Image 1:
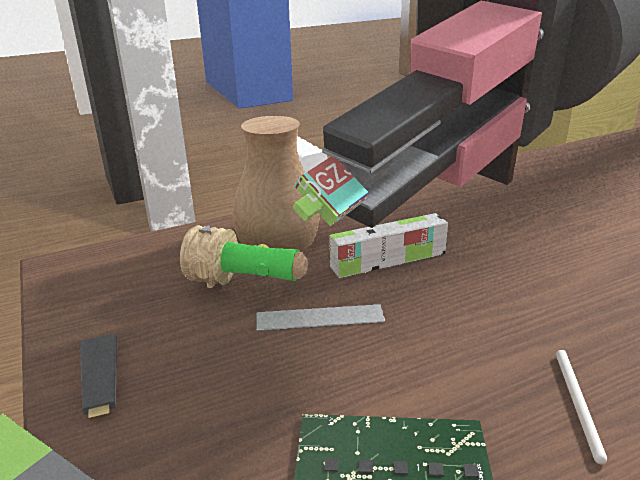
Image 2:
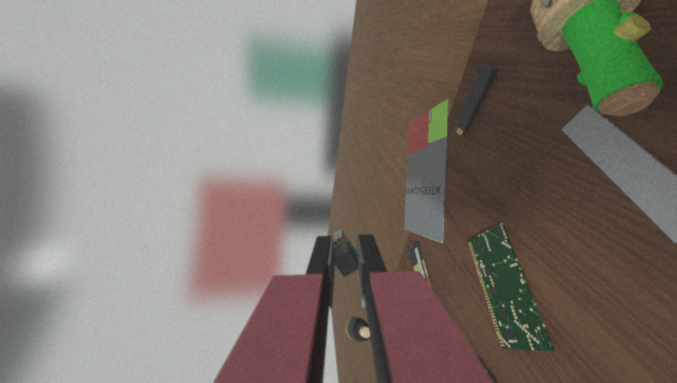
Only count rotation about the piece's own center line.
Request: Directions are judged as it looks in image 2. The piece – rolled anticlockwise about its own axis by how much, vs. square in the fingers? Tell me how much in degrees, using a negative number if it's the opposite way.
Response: +32
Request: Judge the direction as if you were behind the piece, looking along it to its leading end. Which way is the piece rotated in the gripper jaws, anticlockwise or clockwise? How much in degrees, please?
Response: 32° anticlockwise
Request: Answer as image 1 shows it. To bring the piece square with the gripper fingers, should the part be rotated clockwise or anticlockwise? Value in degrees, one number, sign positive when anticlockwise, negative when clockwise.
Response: +32
